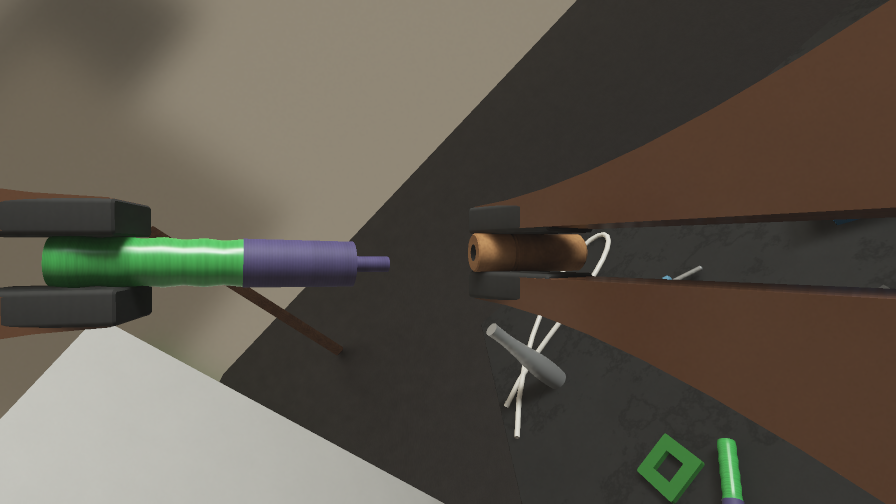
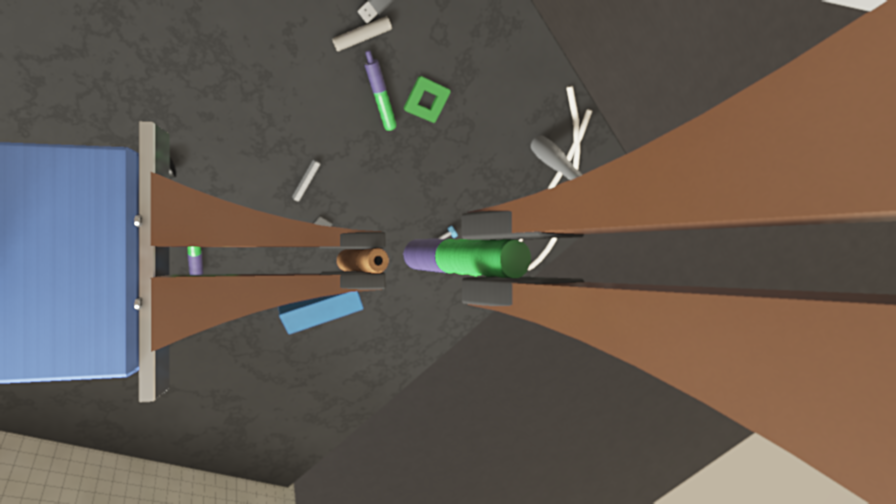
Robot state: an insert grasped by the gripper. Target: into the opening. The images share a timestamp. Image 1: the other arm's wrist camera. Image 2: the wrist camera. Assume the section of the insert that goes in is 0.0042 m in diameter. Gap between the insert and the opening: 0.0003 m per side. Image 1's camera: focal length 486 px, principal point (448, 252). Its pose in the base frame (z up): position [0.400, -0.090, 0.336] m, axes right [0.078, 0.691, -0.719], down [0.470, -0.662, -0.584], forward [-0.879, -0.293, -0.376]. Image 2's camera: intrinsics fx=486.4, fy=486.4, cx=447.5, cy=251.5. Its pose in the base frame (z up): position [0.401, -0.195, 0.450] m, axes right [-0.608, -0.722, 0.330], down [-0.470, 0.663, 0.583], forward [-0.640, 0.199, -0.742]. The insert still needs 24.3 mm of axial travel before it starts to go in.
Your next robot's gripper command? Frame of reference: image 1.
Swing the insert's back end 8 degrees away from the camera, pivoting on its leading end. Move the insert 3 mm up in the image and 1 mm toward the camera. Then guide it straight in.
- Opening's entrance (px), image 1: (473, 252)
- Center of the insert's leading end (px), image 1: (387, 264)
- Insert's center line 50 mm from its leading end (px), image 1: (180, 262)
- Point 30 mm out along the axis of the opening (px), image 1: (367, 252)
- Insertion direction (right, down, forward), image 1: [0.97, 0.00, 0.26]
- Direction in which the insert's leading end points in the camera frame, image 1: [0.92, 0.02, 0.40]
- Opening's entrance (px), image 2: (378, 260)
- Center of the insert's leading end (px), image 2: (408, 253)
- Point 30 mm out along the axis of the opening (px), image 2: (414, 261)
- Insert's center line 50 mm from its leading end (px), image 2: (470, 256)
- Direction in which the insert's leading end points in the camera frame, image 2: [-0.47, -0.02, 0.88]
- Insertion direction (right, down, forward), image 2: [-0.60, 0.00, 0.80]
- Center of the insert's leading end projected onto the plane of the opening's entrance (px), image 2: (379, 253)
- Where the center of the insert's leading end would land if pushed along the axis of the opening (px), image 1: (472, 263)

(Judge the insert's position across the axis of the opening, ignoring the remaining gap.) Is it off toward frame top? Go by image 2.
Yes
